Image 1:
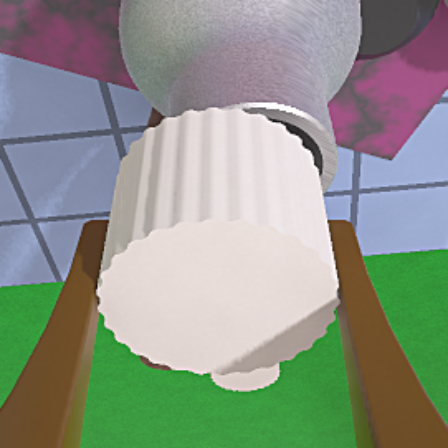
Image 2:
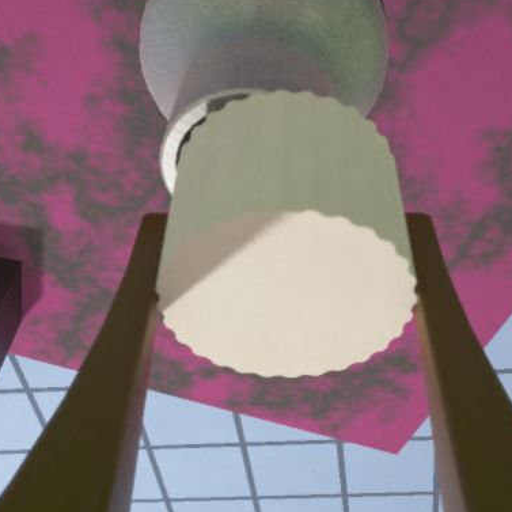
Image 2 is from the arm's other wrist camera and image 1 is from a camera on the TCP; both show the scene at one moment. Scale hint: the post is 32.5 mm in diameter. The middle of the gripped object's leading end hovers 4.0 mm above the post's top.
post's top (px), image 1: [252, 171]
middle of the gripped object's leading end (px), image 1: [218, 190]
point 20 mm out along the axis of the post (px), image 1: [260, 255]
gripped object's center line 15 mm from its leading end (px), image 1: [218, 250]
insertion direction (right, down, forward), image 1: [-0.03, -0.70, 0.71]
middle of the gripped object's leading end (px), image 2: [286, 179]
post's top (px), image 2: [249, 169]
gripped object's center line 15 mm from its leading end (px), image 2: [286, 243]
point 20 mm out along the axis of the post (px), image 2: [240, 245]
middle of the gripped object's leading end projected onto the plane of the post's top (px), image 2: [287, 166]
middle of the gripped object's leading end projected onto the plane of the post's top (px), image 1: [217, 175]
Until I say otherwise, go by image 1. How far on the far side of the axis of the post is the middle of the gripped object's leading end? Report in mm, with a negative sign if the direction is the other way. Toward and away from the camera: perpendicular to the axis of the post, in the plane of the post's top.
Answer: 0
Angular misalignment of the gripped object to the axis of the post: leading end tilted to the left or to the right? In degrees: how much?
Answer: 1° right
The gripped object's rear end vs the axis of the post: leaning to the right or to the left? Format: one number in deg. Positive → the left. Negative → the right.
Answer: 1
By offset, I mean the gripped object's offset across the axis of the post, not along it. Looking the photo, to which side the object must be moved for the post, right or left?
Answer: Right
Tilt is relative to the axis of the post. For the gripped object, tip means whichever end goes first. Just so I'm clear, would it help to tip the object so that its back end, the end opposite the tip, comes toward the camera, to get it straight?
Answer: No
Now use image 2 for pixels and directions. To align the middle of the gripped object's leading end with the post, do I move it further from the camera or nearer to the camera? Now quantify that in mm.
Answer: 1 mm further
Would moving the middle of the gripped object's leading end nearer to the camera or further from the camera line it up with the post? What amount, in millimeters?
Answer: 1 mm further
